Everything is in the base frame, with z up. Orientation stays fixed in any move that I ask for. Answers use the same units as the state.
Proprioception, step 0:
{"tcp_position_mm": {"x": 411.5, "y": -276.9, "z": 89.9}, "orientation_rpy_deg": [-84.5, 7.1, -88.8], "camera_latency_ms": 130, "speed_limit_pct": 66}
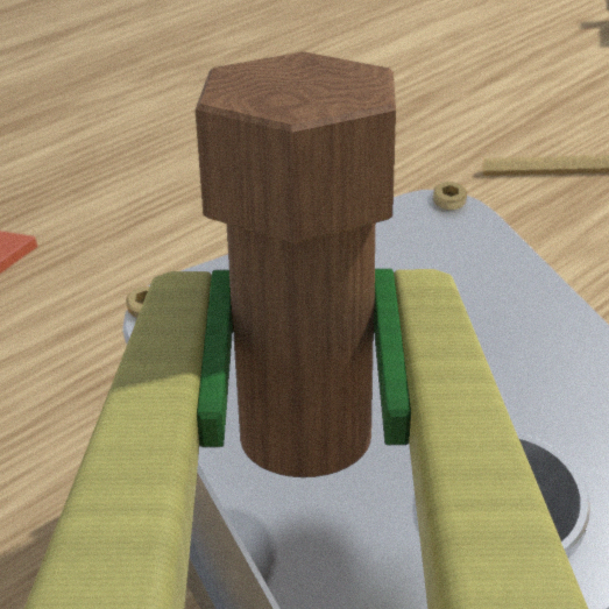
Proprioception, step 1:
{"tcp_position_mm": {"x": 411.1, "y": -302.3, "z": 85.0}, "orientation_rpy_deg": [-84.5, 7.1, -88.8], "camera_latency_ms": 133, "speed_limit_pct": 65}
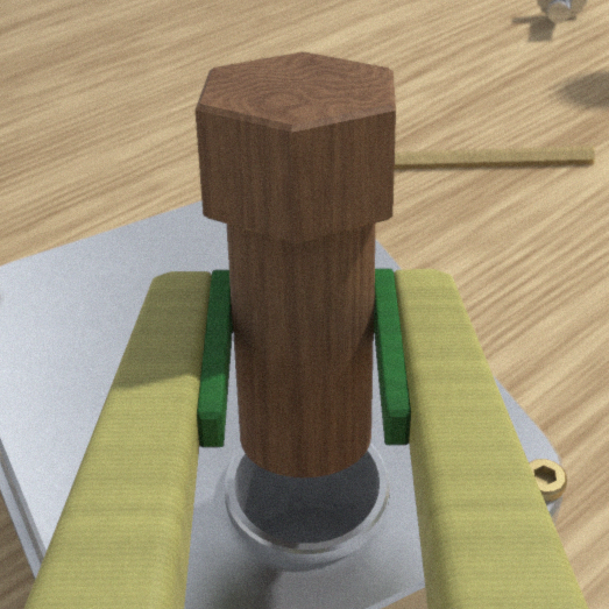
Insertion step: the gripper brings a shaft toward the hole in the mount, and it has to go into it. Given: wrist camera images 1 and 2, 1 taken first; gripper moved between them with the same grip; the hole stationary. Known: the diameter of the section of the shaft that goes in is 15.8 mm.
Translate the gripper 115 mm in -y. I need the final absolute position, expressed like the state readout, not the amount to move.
{"x": 411.1, "y": -417.3, "z": 85.0}
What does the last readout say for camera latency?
133 ms
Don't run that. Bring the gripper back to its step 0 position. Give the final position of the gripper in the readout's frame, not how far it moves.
{"x": 411.5, "y": -276.9, "z": 89.9}
